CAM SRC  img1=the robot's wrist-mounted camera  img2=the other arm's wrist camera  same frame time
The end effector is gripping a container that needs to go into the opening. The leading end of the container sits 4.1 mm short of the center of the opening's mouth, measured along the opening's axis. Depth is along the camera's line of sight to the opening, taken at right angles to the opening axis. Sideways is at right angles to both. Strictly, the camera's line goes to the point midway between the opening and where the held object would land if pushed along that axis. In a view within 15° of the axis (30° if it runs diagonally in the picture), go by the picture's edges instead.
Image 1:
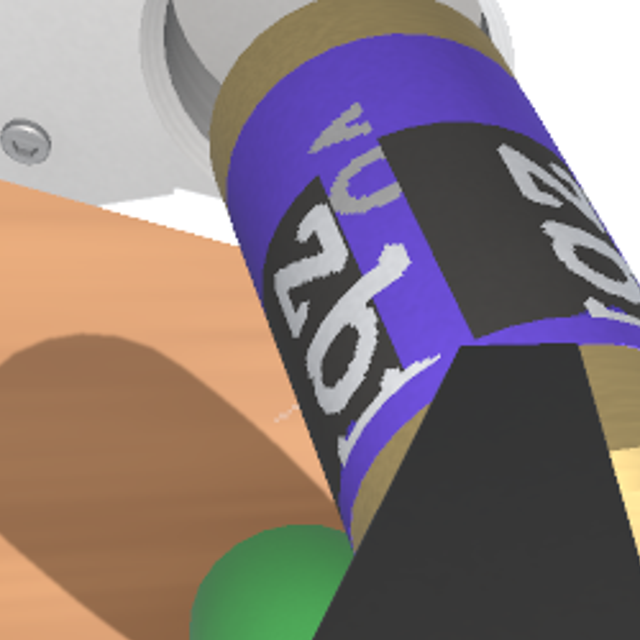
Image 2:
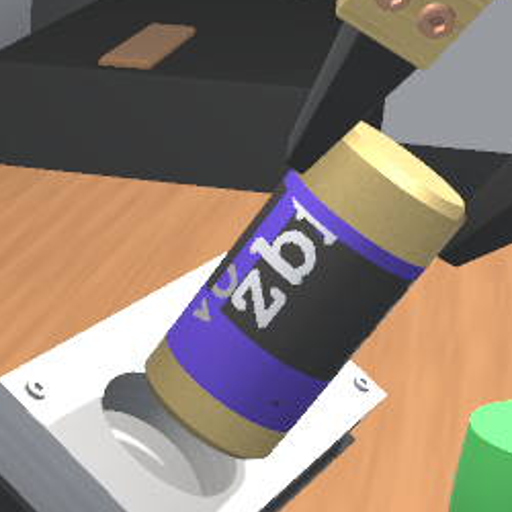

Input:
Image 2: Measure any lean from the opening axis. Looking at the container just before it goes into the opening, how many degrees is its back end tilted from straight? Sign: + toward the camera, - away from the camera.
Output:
-13°
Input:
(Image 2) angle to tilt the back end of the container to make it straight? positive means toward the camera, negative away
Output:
+13°
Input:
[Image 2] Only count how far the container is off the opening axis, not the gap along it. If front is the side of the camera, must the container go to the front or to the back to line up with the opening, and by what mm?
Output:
To the front, 3 mm.
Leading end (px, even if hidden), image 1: (364, 129)
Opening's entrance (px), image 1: (335, 77)
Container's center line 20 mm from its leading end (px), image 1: (428, 260)
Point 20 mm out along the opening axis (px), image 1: (342, 207)
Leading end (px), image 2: (202, 413)
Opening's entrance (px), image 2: (176, 426)
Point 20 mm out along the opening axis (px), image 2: (236, 358)
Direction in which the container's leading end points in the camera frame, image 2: [-0.54, 0.74, 0.41]
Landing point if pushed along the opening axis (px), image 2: (190, 427)
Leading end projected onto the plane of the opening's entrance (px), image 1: (363, 104)
